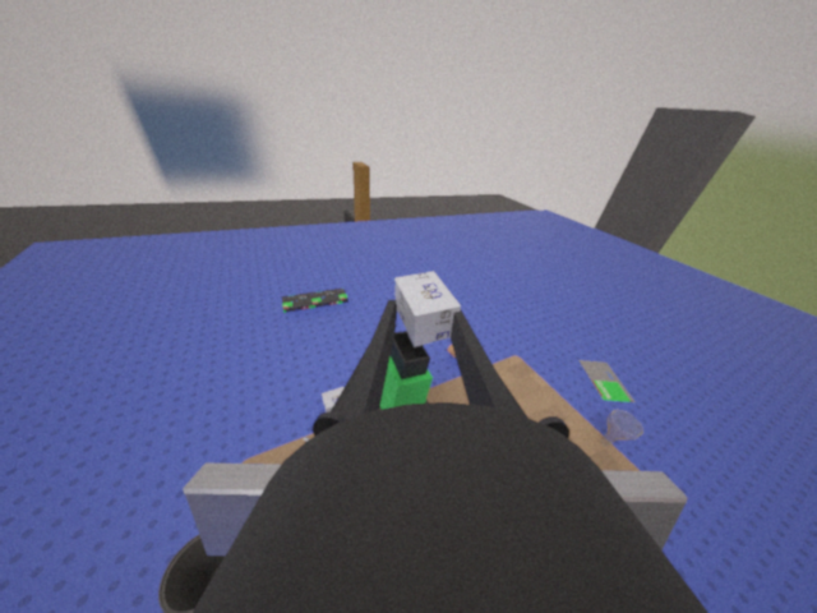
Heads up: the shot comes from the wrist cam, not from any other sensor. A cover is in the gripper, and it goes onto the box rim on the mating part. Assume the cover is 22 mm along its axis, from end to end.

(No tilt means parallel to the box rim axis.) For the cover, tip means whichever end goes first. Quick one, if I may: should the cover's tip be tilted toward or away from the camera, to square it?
Toward
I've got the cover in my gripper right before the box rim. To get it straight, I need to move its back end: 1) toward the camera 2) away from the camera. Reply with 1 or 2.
2
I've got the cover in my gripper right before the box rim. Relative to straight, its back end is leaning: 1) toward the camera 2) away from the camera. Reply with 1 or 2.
1
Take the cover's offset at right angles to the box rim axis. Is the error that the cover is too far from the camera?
No
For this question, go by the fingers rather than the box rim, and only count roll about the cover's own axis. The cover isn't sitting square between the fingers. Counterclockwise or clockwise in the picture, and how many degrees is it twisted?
Counterclockwise, 20°
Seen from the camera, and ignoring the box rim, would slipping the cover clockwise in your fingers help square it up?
Yes
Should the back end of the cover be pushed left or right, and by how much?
Right, 8°
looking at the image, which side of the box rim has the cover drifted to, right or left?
right
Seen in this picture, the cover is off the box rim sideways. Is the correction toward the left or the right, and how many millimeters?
Toward the left, 6 mm
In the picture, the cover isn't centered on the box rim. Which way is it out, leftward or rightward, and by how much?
Rightward, 6 mm
